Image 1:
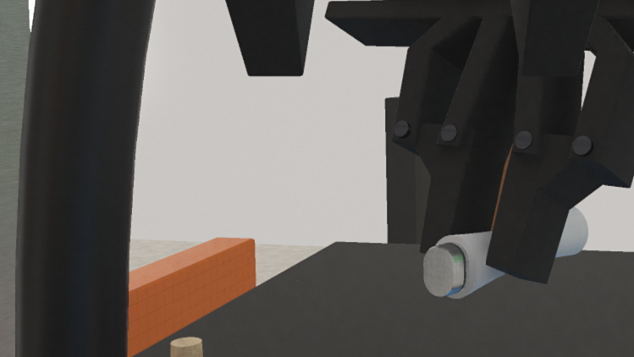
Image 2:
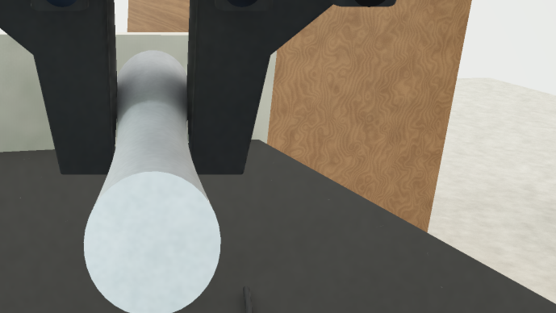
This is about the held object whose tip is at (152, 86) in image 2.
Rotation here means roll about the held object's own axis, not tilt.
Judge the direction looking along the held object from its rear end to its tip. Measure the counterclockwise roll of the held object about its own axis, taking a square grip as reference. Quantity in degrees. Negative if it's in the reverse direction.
-4
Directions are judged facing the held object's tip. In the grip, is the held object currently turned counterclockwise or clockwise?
counterclockwise
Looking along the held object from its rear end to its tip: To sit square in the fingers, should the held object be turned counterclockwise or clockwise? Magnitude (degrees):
counterclockwise, 4°
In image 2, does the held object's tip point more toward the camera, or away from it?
away
